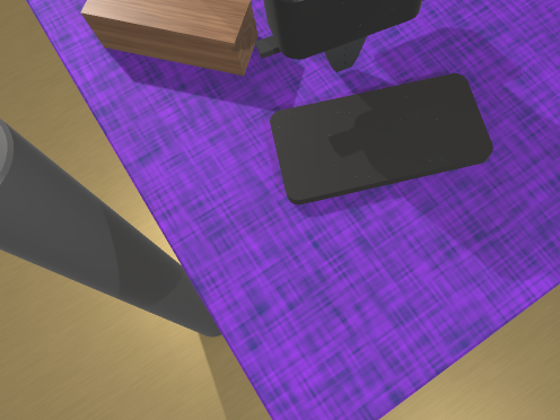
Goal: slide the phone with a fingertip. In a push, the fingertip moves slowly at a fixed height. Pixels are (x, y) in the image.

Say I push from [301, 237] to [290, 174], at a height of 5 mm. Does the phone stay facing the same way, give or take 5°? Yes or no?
No
